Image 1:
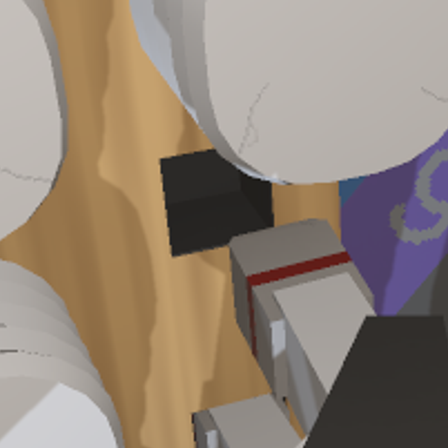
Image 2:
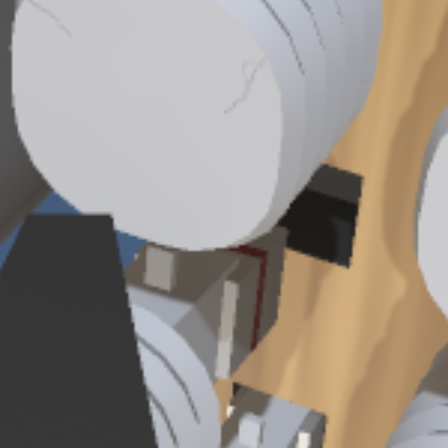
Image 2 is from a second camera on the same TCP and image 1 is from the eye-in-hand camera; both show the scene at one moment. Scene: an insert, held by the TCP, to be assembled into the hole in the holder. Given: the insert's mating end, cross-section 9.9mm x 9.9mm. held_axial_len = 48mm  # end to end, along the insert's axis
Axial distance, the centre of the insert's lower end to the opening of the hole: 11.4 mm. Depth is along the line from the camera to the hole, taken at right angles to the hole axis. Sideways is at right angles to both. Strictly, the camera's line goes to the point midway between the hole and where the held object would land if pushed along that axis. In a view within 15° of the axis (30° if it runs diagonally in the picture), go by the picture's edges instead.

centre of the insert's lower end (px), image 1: (273, 259)
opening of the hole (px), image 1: (219, 198)
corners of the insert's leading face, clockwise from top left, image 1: (232, 237), (310, 218), (312, 279), (238, 299)
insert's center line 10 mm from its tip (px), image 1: (310, 324)
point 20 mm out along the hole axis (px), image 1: (287, 296)
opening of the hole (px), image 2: (303, 206)
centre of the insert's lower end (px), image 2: (241, 254)
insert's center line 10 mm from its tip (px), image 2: (198, 300)
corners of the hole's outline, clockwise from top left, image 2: (257, 145), (361, 177), (348, 267), (249, 234)
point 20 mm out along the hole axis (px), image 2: (218, 320)
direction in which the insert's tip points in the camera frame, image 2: [0.43, -0.49, 0.76]
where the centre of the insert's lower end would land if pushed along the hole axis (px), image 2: (289, 192)
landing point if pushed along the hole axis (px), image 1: (235, 205)

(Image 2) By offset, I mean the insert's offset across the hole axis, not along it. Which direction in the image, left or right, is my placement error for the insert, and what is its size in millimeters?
Left, 2 mm

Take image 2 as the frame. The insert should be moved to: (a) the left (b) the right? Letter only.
b

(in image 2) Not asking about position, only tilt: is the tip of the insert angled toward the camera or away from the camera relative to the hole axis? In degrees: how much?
away, 8°

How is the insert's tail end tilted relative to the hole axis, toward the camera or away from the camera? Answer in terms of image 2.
toward

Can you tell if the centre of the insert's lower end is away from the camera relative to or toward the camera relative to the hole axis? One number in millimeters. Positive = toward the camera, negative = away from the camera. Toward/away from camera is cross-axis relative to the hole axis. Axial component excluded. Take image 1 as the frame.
-2
